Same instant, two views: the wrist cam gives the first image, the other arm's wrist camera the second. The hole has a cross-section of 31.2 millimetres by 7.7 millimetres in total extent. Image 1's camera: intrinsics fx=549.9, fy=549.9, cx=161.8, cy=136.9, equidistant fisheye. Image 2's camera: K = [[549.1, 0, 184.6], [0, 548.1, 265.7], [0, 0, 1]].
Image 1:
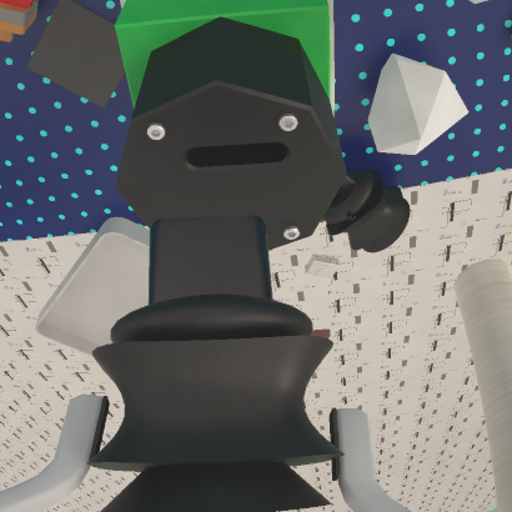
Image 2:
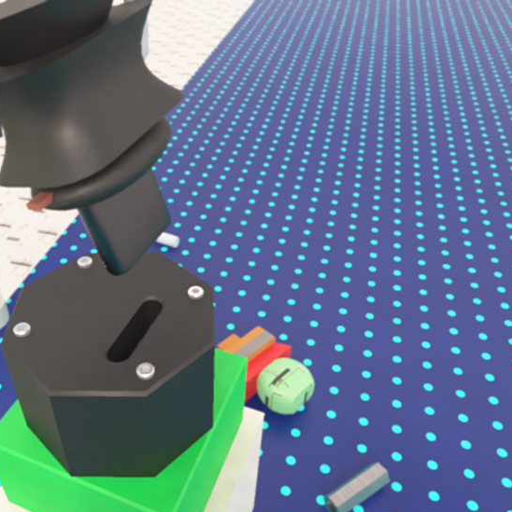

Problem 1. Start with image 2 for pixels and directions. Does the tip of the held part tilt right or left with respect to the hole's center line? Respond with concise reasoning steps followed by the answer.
Tip at (141, 246)
50 mm back along its center line: (74, 91)
If it were straight, that would be at (128, 86)
The difference has a component of 54.4 px left
At about 3.94 px/mm, that's 54.4 / 3.94 = 13.8 mm
Its tail end leans asin(13.8 / 50) = 16° that way, so its tip points right
=> right
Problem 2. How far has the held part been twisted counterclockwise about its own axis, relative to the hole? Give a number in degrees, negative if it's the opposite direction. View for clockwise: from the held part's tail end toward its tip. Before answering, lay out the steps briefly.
Across its tip, its midline runs from (115, 275) to (165, 219)
Matched to the hole, that would run from (119, 275) to (161, 219)
So it's rolled about 7° clockwise
=> -7
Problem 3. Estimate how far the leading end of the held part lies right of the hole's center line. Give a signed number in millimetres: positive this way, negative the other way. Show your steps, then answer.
Tip at (141, 246), hole at (135, 326)
Gap along the axis ≈ 28.9 mm
Pushed straight in, it lands at (147, 313)
Its miss has a component of 13.4 px right
Scale that way ≈ 2.98 px/mm
Offset = 13.4 / 2.98 = 4.5 mm
=> 4.5
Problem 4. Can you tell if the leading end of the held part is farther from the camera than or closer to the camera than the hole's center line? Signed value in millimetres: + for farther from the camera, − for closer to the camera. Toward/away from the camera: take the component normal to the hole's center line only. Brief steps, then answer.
Image 2: tip at (141, 246), hole at (135, 326)
Image 1: tip at (207, 223), hole at (236, 157)
Let g be the gap along the axis, d the offset away from image 2's camera, and s the offset to the right in image 2
s ≈ 4.5 mm
In image 2 it looks 24.5 mm out along the axis: 0.71 g + 0.7 d - 0.01 s = 24.5
In image 1 it looks -7.3 mm across the axis (right is positive): -0.8 d - 0.6 s = -7.3
Solving: g = 28.9 mm, d = 5.7 mm
=> 5.7
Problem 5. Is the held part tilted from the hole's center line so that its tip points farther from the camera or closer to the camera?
closer
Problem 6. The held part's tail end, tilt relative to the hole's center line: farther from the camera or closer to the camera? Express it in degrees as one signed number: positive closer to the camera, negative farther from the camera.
-6
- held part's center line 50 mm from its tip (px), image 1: (214, 412)
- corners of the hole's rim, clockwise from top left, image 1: (185, 150), (286, 143), (287, 163), (188, 169)
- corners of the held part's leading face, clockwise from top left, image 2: (157, 219), (174, 219), (124, 276), (106, 274)
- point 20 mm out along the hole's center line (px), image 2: (130, 281)
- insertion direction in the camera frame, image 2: [0.02, 0.78, 0.62]
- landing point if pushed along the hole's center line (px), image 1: (212, 156)
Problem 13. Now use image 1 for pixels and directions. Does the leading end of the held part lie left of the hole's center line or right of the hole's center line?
left
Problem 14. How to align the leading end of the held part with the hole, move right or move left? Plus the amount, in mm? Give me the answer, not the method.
right, 7.3 mm
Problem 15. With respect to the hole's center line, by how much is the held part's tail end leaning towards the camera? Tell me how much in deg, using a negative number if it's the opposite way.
-16
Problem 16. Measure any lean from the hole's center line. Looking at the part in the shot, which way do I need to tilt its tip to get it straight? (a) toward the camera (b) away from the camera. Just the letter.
b
